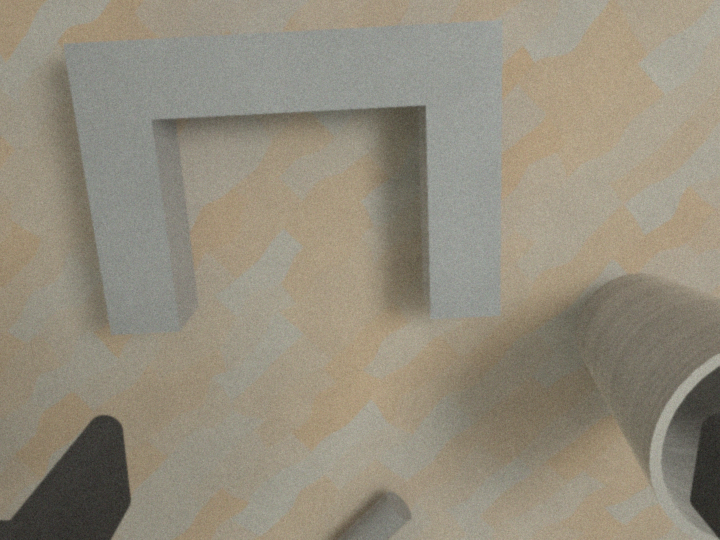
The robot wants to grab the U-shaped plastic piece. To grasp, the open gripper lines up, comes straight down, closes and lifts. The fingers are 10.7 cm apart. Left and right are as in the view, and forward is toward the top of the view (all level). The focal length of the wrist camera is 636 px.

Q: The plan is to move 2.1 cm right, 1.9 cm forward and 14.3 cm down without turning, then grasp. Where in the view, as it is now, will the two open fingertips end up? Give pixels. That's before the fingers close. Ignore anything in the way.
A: (300, 220) and (569, 220)

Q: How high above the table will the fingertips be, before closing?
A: 1.9 cm

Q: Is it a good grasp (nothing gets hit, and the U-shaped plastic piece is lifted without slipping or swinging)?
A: Yes.

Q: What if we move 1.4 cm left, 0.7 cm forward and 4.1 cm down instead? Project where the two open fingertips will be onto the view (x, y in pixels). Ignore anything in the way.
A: (125, 344) and (557, 343)

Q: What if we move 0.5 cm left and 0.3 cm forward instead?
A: (99, 449) and (669, 447)
